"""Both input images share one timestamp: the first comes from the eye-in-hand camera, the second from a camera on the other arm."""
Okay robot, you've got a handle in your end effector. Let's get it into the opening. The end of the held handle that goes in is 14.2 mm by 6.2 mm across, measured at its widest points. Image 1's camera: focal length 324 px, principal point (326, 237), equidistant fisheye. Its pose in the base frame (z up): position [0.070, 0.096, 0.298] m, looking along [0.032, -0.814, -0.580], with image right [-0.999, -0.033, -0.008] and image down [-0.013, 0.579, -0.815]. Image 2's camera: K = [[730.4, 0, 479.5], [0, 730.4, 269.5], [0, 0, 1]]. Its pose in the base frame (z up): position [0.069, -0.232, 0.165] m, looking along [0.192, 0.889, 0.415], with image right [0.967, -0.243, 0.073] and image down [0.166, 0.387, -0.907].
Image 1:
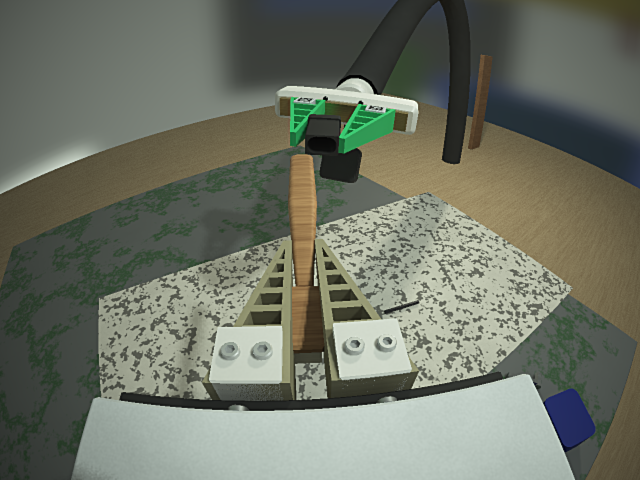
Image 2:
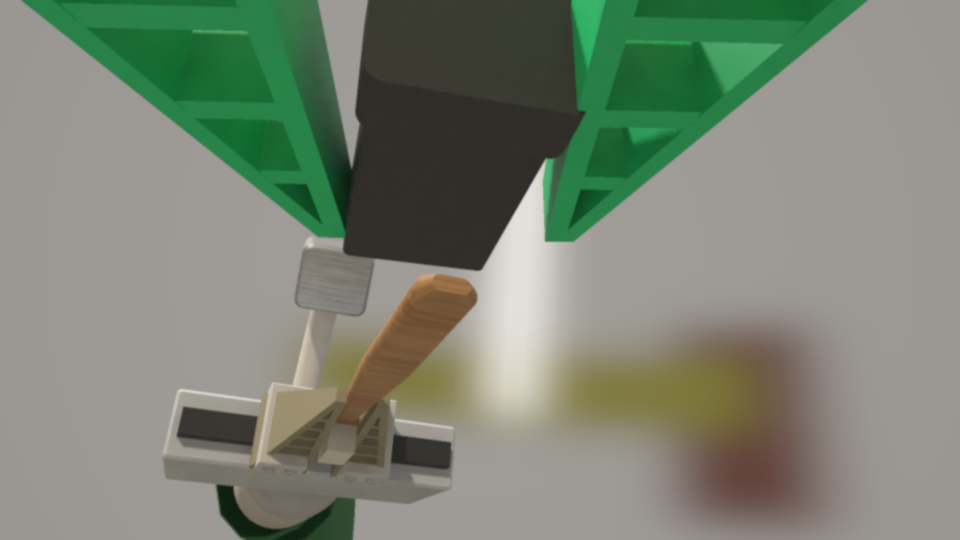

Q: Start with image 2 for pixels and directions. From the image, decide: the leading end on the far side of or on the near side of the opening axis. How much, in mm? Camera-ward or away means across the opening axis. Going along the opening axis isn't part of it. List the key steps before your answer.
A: Leading end at (452, 284), opening at (416, 223)
Gap along the axis ≈ 25.4 mm
Pushed straight in, it lands at (483, 223)
Its miss has a component of 26.5 px to the far side
Scale that way ≈ 4.91 px/mm
Offset = 26.5 / 4.91 = 5.4 mm
Answer: 5.4 mm to the far side

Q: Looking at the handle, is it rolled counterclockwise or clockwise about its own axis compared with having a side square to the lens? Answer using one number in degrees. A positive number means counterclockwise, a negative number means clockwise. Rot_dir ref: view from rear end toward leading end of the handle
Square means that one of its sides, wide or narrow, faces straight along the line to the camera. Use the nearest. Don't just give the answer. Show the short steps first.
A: Across its leading end, its midline runs from (432, 280) to (471, 288)
Square to the camera, that would run from (435, 271) to (468, 297)
So it's rolled about 31° clockwise
Answer: -31

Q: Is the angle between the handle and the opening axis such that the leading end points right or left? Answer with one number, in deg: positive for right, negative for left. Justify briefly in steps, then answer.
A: Leading end at (452, 284)
50 mm back along its center line: (391, 359)
If it were straight, that would be at (411, 363)
The difference has a component of 19.4 px left
At about 3.8 px/mm, that's 19.4 / 3.8 = 5.1 mm
Its rear end leans asin(5.1 / 50) = 6° that way, so its leading end points right
Answer: 6

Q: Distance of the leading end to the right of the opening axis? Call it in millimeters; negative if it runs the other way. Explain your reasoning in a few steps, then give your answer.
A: Leading end at (452, 284), opening at (416, 223)
Gap along the axis ≈ 25.4 mm
Pushed straight in, it lands at (483, 223)
Its miss has a component of 61.5 px right
Scale that way ≈ 5.8 px/mm
Offset = 61.5 / 5.8 = 10.6 mm
Answer: 10.6

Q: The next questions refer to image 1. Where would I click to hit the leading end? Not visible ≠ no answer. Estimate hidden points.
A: (301, 157)

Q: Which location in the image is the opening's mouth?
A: (321, 145)

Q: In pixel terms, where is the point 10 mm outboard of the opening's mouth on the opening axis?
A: (321, 150)

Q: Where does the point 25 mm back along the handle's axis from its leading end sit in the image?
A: (301, 175)

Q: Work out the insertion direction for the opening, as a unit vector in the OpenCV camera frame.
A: [0.03, -0.62, 0.78]

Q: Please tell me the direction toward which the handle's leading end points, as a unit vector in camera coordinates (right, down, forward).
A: [-0.07, -0.62, 0.78]

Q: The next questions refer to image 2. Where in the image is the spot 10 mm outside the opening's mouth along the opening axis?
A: (406, 250)

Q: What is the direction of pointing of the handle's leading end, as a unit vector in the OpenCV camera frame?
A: [0.35, -0.41, -0.84]

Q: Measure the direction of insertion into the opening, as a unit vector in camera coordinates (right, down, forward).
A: [0.25, -0.43, -0.87]

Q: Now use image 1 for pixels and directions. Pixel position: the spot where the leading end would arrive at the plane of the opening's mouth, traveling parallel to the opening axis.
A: (305, 142)

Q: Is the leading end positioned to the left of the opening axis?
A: Yes
